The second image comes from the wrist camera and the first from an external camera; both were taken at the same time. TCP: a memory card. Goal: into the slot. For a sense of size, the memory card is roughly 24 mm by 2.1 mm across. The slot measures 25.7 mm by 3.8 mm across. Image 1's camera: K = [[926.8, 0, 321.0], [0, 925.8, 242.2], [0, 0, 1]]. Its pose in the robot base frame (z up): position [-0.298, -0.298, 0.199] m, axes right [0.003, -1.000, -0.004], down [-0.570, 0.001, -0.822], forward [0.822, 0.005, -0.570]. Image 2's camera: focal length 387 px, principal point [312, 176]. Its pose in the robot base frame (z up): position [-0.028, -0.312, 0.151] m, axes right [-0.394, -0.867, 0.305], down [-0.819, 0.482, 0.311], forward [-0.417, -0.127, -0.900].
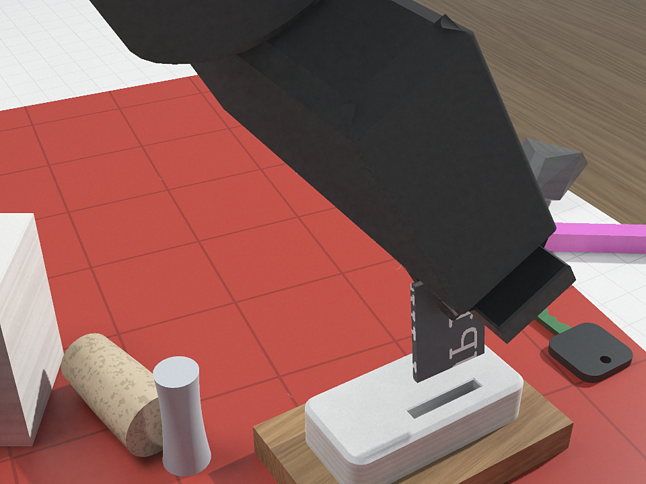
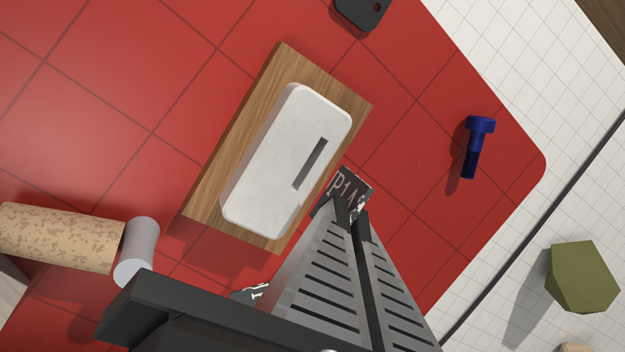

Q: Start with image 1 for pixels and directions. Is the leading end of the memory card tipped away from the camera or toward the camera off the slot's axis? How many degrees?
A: Toward, 5.2 degrees

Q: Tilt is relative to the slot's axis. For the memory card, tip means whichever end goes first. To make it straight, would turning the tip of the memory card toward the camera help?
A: No

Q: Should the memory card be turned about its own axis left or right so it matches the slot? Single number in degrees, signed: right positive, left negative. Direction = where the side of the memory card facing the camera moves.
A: +0.9

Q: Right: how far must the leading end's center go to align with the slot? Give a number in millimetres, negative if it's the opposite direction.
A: -0.4

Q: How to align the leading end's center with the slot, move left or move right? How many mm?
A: Left, 0.4 mm

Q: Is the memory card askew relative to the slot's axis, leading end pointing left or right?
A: Right

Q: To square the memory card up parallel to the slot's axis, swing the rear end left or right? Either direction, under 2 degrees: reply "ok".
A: Right

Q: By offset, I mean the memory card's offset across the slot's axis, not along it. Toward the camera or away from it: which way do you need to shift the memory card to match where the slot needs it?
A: Away
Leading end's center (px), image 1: [449, 366]
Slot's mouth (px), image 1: [444, 397]
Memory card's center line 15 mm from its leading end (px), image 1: [449, 323]
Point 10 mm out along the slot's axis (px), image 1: [447, 373]
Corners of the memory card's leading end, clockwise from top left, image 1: [413, 379], [479, 350], [484, 353], [417, 383]
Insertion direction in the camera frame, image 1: [0.00, 0.82, 0.57]
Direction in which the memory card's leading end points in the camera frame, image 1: [0.07, 0.87, 0.48]
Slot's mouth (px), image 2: [309, 164]
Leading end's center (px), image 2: [327, 190]
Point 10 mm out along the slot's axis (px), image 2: [316, 171]
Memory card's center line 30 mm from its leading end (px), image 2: [349, 217]
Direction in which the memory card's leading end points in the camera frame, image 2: [-0.20, -0.26, 0.95]
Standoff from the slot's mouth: 18.0 mm
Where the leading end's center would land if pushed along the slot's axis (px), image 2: [313, 176]
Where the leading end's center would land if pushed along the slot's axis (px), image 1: [444, 411]

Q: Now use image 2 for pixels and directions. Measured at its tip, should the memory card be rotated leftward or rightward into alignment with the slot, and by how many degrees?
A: Leftward, 6.0°

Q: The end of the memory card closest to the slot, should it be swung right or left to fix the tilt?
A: It should be swung left.
